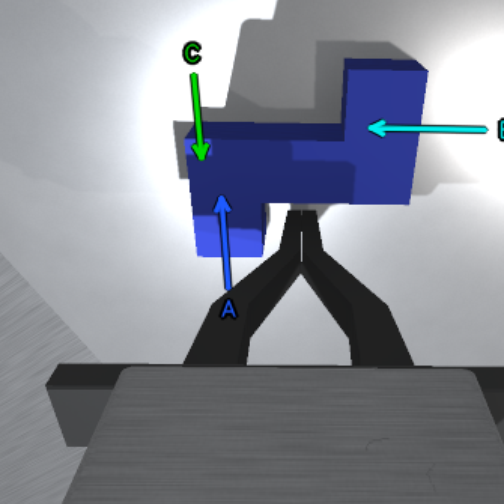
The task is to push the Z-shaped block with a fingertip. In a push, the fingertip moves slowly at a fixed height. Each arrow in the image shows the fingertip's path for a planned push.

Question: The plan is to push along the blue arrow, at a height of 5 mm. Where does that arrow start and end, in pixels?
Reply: From [228, 288] to [221, 198]

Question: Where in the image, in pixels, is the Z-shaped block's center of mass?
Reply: [301, 162]

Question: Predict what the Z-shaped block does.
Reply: It slides, and turns clockwise by about 15° (seen from above).
